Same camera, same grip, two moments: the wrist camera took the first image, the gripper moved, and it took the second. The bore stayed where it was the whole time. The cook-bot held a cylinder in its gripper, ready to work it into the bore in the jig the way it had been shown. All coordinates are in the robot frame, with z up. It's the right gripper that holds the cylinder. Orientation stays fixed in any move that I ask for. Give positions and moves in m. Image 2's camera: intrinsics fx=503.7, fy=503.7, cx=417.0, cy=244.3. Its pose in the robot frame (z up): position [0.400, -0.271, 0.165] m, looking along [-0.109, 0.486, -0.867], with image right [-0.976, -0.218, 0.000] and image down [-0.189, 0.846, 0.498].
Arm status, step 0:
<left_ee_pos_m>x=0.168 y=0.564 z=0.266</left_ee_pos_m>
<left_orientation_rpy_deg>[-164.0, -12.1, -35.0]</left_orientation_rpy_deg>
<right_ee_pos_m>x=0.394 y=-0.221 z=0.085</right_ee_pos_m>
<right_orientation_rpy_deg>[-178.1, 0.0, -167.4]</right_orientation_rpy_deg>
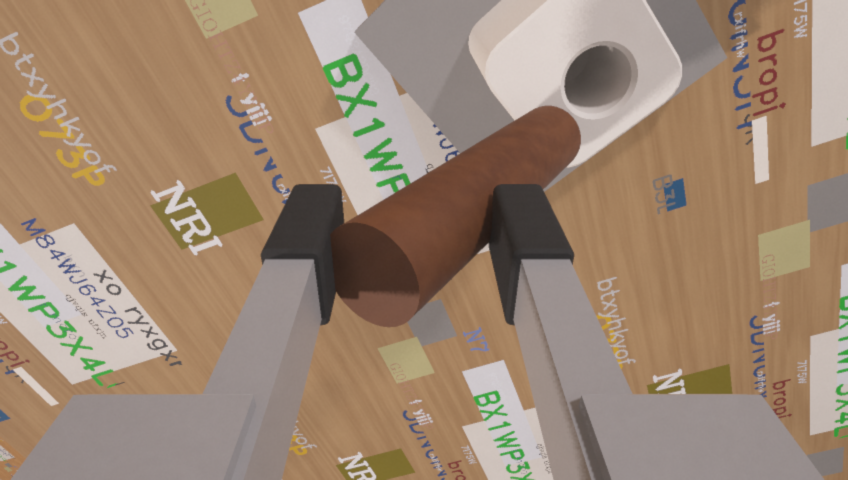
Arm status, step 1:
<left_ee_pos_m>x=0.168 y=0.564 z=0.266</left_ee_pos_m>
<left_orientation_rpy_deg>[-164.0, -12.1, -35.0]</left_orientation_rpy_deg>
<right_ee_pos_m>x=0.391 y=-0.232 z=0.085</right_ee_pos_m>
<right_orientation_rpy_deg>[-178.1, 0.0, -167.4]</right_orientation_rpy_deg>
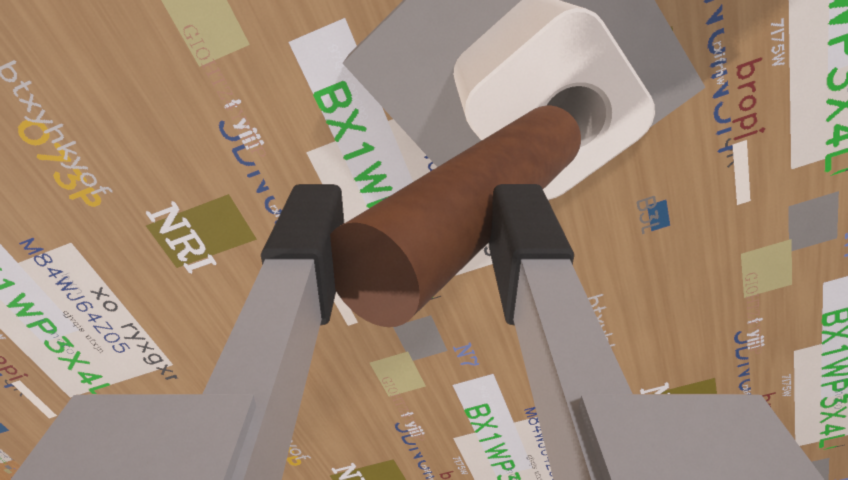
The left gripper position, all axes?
x=0.168 y=0.564 z=0.266
